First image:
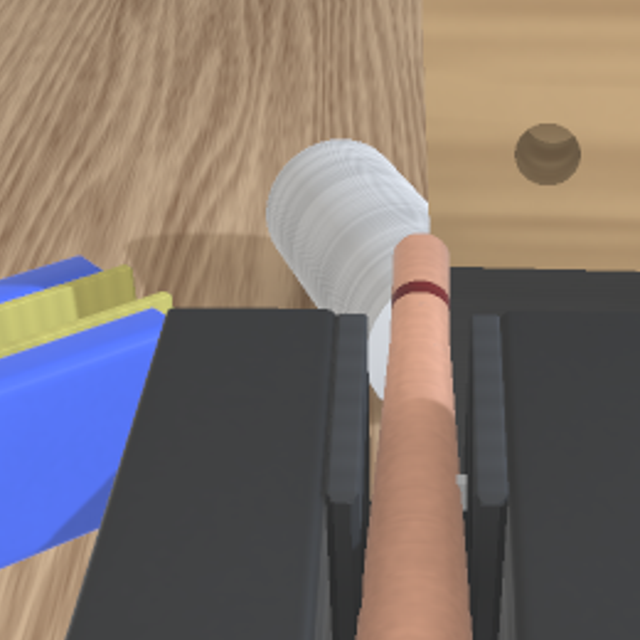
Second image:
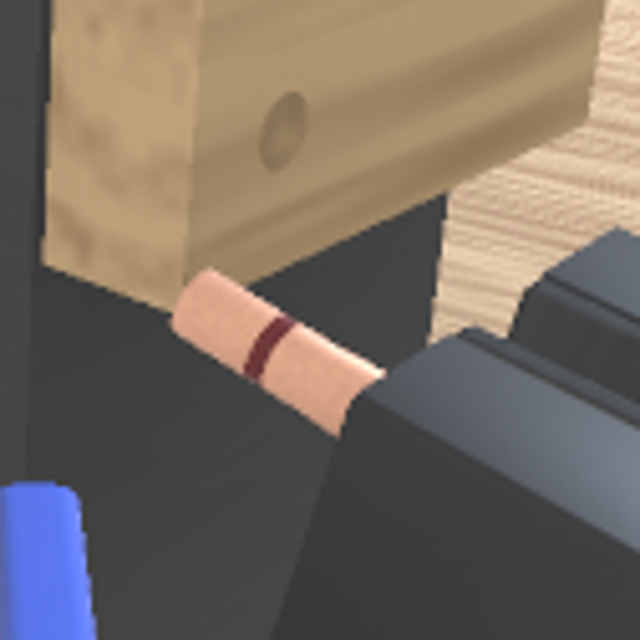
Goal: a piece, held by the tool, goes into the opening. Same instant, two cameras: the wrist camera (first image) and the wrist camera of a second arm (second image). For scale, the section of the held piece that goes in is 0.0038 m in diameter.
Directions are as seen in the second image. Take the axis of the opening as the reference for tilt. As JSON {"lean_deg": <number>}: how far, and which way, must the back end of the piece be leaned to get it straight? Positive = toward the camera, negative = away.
{"lean_deg": 11.6}

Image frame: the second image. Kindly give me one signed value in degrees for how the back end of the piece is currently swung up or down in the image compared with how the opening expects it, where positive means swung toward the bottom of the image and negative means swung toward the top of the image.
+10.8°

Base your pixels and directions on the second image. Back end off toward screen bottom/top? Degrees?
Toward screen bottom, 10.8°

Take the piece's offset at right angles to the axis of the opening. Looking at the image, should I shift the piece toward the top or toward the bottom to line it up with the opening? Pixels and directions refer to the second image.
Shift it toward the top of the image.

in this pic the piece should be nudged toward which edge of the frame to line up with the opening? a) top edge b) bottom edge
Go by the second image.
a

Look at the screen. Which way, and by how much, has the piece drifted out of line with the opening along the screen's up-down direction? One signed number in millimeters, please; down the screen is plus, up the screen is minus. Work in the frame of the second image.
+9.9 mm

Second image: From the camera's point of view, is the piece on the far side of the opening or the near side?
The near side

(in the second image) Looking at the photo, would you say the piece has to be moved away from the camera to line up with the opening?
Yes
